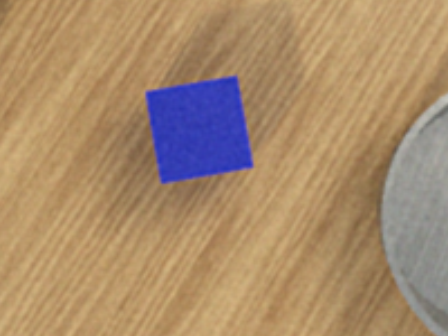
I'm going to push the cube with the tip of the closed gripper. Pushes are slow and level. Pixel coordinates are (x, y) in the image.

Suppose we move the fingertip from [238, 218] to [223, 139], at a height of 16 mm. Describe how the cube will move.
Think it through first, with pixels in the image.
In the image, it goes mostly up.
The center of mass is at [198, 131].
The push's line passes right of the center of mass.
Pushing up, right of the center of mass, turns it counterclockwise.
Answer: It slides, and turns counterclockwise by about 20° (seen from above).
